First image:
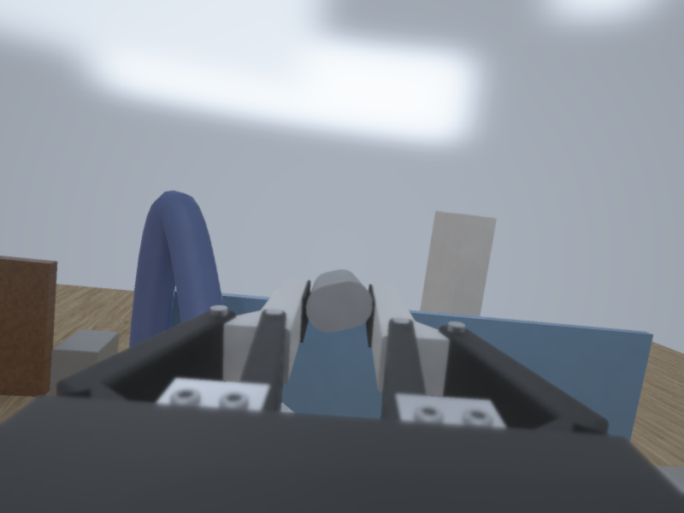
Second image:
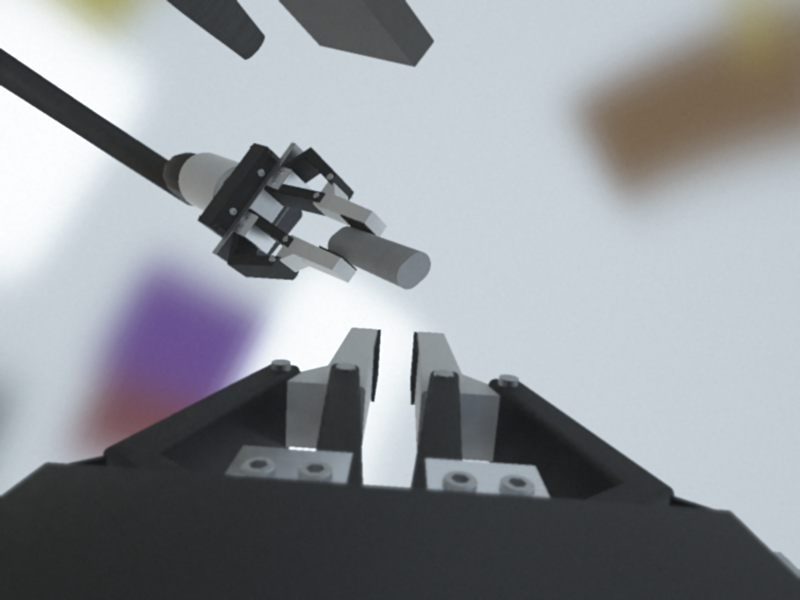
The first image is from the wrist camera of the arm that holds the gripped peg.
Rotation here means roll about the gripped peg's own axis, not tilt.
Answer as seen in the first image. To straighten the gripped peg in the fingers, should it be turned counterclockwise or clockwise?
Clockwise
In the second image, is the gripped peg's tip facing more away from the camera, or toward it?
Toward
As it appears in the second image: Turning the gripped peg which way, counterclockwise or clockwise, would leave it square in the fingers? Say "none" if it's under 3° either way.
Counterclockwise
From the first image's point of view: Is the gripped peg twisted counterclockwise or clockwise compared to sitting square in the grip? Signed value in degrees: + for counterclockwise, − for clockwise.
16
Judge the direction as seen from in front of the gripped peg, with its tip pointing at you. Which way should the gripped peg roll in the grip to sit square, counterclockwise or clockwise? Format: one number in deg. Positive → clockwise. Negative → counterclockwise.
-16
